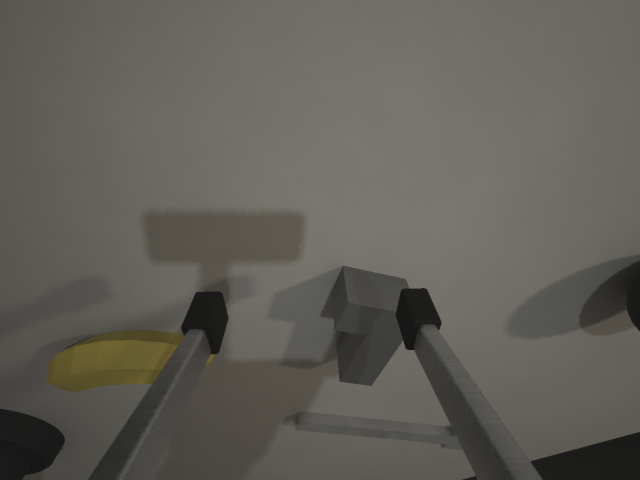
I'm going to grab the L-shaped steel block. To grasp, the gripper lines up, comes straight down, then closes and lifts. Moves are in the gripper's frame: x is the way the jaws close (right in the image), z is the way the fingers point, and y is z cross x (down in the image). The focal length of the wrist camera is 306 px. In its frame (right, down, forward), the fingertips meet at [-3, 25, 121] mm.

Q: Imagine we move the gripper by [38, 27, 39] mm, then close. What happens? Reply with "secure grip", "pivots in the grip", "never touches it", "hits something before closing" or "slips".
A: slips
